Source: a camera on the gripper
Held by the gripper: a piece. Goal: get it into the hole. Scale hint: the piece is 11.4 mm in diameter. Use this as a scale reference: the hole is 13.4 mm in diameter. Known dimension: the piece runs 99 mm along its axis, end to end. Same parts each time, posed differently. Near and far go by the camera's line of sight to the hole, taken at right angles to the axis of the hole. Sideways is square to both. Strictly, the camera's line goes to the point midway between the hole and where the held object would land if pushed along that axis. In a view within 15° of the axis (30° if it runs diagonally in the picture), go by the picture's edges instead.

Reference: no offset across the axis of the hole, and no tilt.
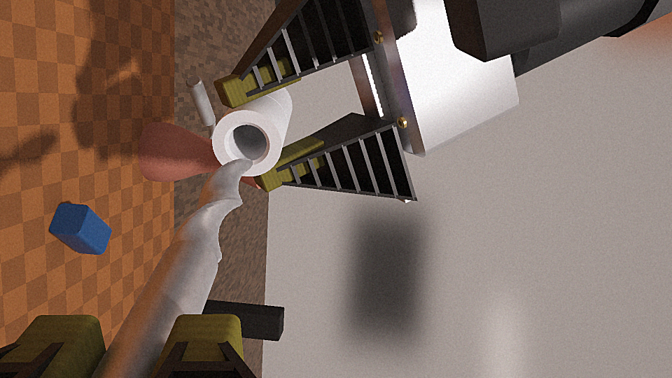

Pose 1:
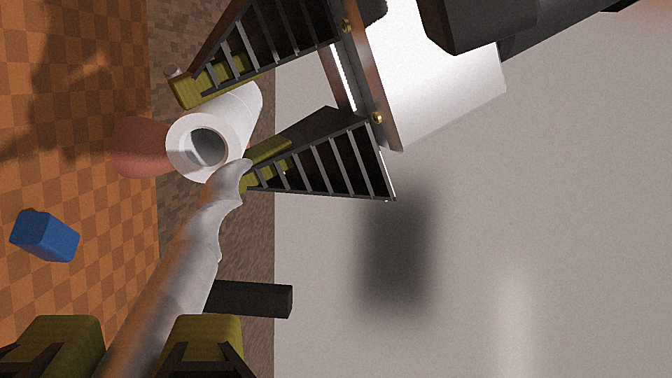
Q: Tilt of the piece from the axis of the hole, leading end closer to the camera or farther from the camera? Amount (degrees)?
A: 3 degrees farther
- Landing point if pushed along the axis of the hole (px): (240, 156)
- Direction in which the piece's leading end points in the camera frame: [-0.01, -0.40, 0.92]
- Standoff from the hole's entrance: 9.1 mm

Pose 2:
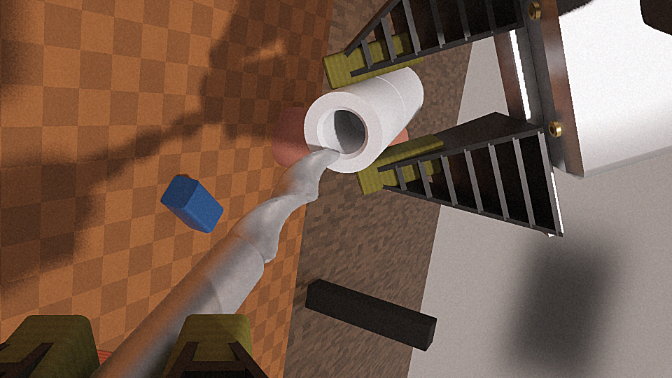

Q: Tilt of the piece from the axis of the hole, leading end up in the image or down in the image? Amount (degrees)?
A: 4 degrees up
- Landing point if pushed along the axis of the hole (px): (325, 156)
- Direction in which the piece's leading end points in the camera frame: [0.29, -0.43, 0.85]
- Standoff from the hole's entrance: 1.4 mm

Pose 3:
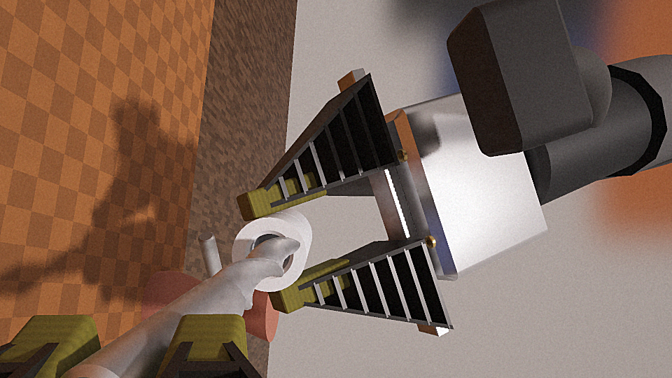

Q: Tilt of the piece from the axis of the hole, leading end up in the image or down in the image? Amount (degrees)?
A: 4 degrees up
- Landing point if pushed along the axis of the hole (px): (285, 247)
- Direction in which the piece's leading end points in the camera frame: [0.15, -0.09, 0.98]

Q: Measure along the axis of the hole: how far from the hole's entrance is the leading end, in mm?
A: Hard to tell when looking along the axis: roughly 0 to 14 mm. A side view would help.

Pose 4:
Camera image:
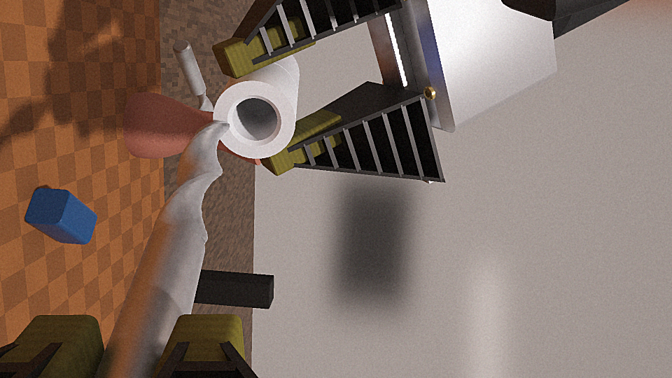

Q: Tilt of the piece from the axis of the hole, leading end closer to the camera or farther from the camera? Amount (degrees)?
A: 3 degrees closer
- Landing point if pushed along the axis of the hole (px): (213, 128)
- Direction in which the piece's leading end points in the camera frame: [-0.08, -0.53, 0.84]
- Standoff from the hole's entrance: 1.5 mm

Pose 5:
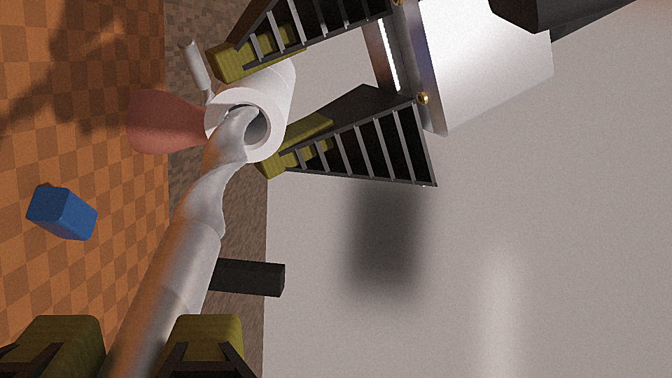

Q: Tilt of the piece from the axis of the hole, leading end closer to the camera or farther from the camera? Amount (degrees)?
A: 7 degrees closer
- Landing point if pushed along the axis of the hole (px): (242, 111)
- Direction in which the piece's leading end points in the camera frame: [0.02, -0.58, 0.81]
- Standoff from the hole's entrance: 3.2 mm

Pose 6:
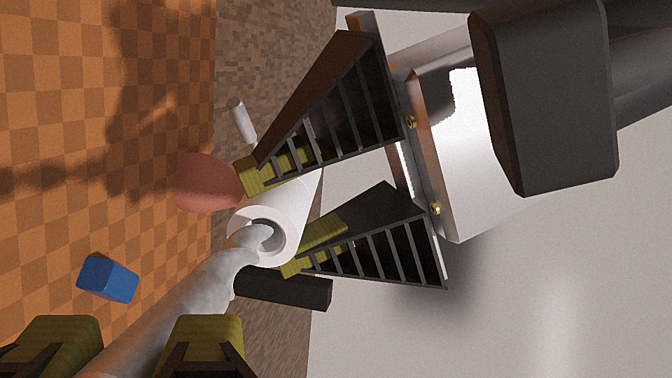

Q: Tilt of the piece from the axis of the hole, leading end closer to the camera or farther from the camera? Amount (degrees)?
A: 19 degrees farther
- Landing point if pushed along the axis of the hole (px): (260, 228)
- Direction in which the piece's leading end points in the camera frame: [0.05, -0.15, 0.99]
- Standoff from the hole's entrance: 4.1 mm

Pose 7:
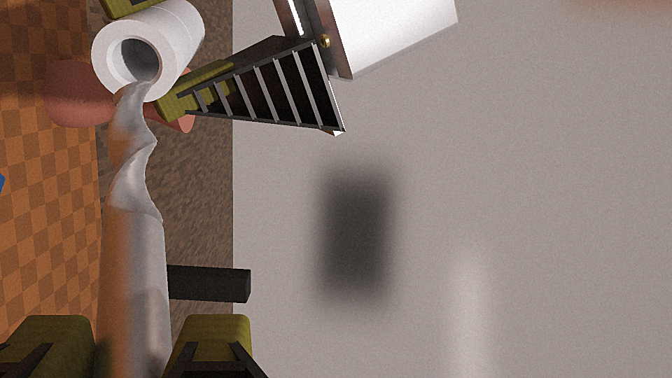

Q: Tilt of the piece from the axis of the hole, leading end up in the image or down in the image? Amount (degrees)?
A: 13 degrees up
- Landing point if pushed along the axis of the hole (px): (145, 77)
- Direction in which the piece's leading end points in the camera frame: [-0.29, -0.64, 0.71]
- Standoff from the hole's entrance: 14.5 mm
